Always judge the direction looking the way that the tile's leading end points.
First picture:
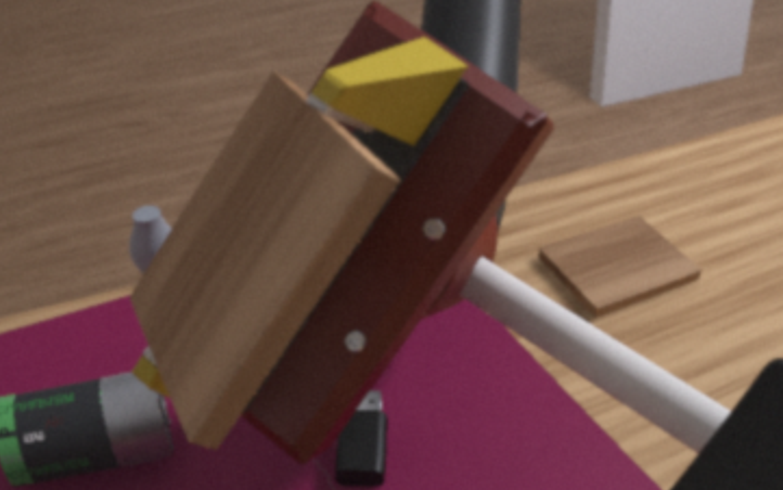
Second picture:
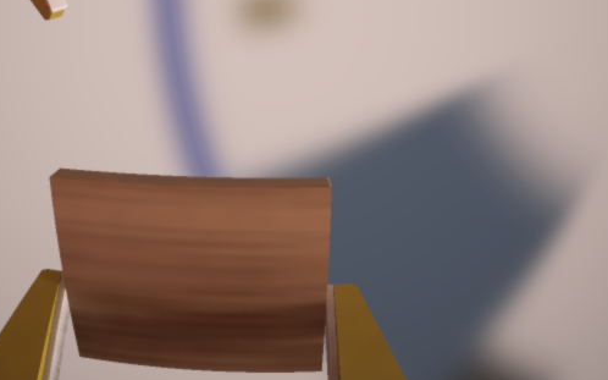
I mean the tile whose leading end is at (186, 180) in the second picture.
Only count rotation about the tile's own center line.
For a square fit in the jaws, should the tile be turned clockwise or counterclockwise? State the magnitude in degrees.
0°
